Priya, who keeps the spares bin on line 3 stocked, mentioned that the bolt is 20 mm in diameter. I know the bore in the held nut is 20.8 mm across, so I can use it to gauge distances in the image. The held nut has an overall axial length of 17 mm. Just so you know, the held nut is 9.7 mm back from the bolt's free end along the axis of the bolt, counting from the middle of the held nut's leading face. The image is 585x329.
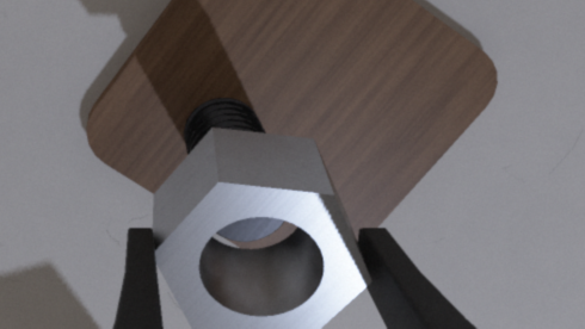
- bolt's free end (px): (246, 203)
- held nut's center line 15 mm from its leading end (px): (259, 259)
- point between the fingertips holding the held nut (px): (254, 245)
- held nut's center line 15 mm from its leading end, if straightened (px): (267, 253)
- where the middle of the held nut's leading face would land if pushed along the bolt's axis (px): (240, 178)
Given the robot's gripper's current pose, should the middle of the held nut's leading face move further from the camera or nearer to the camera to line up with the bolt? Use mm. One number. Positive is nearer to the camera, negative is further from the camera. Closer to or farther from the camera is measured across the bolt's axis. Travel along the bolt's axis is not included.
-6
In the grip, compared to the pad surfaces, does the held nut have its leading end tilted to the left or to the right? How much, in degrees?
right, 5 degrees
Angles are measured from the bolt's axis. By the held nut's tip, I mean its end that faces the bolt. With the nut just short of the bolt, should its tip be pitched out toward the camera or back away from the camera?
Back away from the camera
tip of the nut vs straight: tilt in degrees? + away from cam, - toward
-3°
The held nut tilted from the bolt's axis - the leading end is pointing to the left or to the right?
right
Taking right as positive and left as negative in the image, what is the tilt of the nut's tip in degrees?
6°
